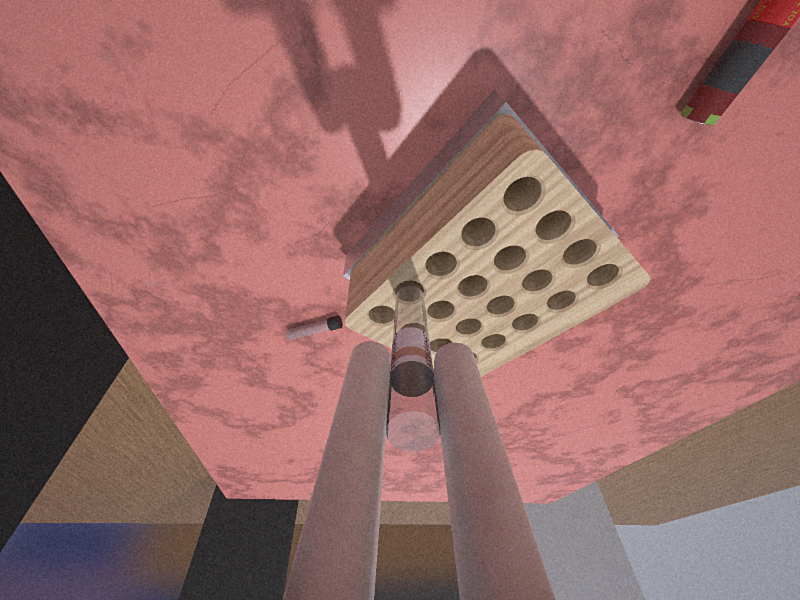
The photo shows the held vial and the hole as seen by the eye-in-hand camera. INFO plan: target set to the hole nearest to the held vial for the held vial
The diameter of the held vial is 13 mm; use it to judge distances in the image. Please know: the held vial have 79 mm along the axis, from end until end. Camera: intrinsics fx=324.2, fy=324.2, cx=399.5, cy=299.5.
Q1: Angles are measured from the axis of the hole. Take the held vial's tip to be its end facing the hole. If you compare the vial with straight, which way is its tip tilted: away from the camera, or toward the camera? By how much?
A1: Away from the camera, 22 degrees
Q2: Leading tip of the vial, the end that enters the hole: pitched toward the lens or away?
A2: Away
